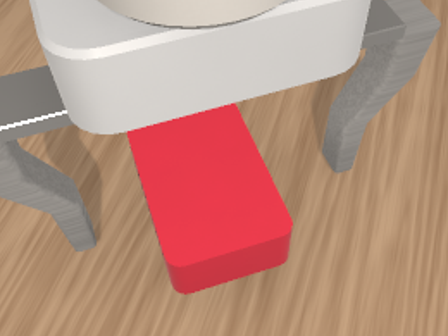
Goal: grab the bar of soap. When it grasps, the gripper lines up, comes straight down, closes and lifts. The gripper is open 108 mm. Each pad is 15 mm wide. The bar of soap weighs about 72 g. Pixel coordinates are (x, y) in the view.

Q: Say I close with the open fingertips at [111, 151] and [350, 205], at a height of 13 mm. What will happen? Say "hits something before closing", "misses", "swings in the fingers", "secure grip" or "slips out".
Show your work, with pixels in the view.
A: Way in: clear.
The fingers overlap it by 10 mm from their tips.
Width at the pads: 64 mm
Once gripped, the pads press on it about 25° from head-on.
Weight: about 72 g
Center of mass: [205, 189], 9 mm horizontally from the middle of where it's gripped
The pads can hold that.
Answer: secure grip
